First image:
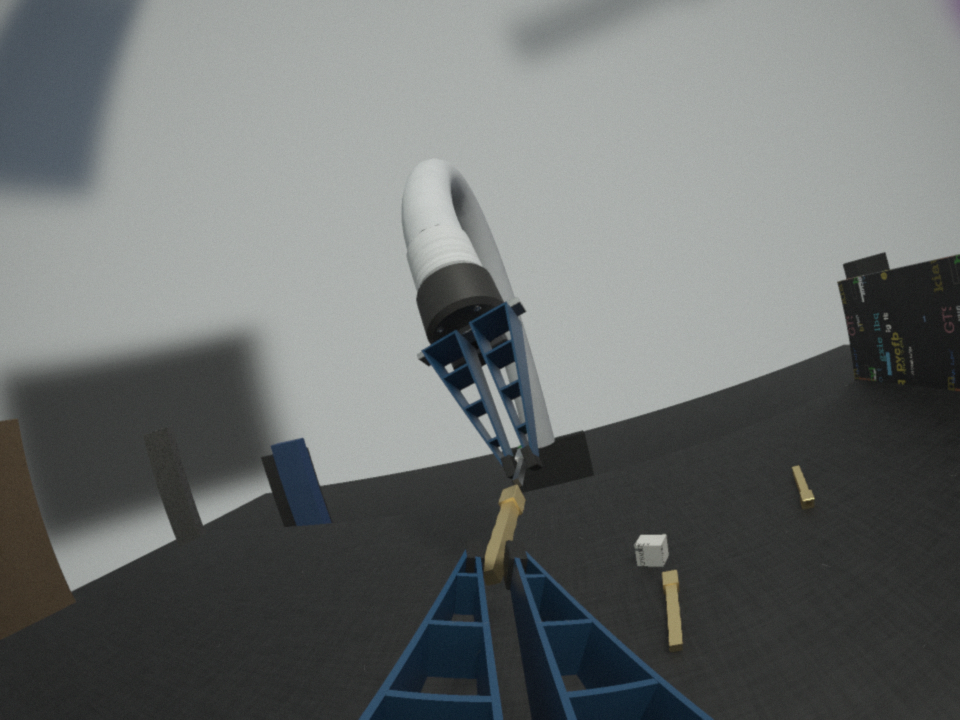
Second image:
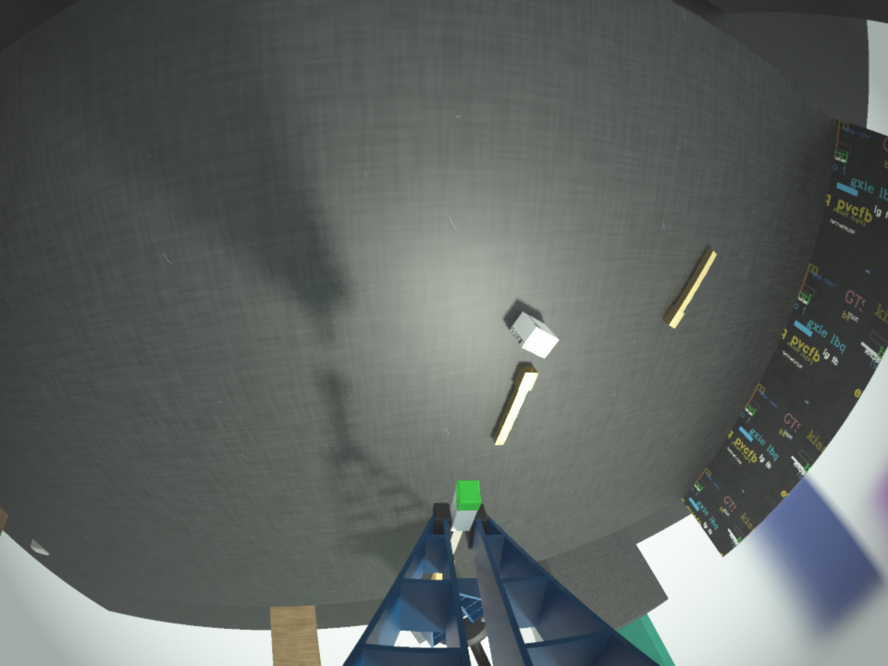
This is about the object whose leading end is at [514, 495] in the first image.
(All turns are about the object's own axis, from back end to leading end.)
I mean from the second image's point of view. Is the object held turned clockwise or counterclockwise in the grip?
clockwise
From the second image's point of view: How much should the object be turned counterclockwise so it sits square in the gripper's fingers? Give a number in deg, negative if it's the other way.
+32
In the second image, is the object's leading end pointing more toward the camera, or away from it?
toward
